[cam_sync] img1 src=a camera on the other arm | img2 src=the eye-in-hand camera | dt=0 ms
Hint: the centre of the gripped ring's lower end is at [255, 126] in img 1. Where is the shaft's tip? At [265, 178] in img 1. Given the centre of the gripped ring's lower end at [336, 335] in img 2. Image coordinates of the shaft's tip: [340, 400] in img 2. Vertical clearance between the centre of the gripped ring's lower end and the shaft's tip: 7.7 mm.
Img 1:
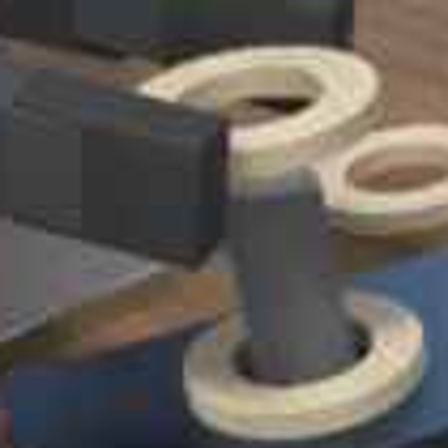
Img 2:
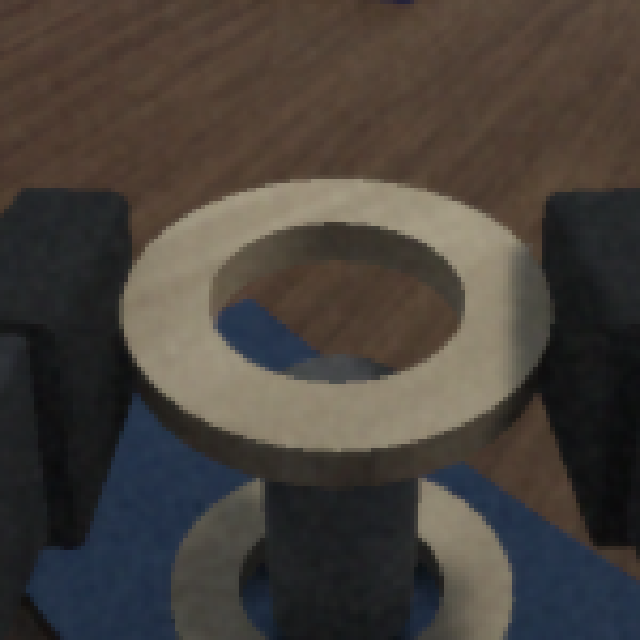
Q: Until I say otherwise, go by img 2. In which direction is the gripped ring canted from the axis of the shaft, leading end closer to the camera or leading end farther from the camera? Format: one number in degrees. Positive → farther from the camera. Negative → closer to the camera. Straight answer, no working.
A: 0
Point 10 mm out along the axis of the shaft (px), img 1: [251, 112]
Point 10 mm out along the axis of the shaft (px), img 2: [340, 315]
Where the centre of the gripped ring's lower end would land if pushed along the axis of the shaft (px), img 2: [337, 400]
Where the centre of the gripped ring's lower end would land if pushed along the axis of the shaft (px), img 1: [266, 177]
